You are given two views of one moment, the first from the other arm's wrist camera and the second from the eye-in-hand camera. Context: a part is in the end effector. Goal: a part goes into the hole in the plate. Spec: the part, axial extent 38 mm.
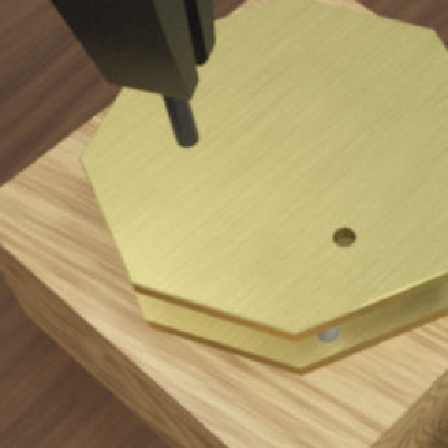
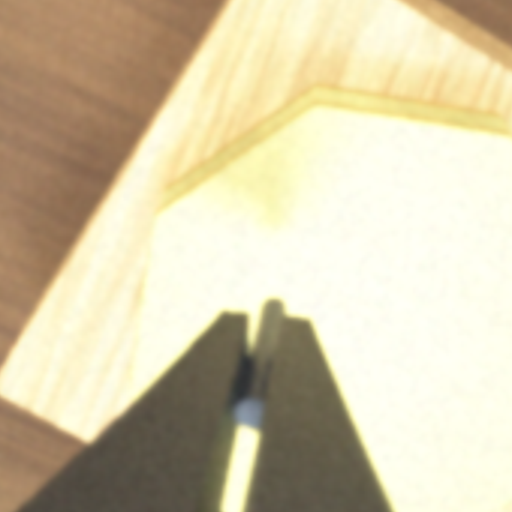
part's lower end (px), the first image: [187, 138]
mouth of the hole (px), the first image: [344, 237]
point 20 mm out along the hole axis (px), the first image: [339, 177]
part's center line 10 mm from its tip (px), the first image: [177, 104]
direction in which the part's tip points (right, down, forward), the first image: [0.03, 0.45, 0.89]
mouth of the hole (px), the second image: [257, 420]
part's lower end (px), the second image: [273, 308]
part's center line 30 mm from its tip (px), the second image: [257, 388]
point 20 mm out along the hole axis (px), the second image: [252, 474]
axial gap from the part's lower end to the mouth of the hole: 0.0206 m
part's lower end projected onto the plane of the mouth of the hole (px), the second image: [277, 265]
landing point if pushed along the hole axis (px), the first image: [204, 201]

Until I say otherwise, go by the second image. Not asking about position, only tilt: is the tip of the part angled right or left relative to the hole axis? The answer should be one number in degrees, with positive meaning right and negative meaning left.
+2

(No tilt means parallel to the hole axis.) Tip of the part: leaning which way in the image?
Right

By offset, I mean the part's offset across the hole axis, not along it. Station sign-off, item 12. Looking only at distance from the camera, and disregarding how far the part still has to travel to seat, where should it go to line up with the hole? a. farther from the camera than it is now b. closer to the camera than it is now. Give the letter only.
a

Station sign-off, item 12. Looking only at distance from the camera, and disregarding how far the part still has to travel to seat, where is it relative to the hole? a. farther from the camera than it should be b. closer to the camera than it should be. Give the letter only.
b

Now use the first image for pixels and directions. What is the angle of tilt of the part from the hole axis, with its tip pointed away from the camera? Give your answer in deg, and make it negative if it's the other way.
+2
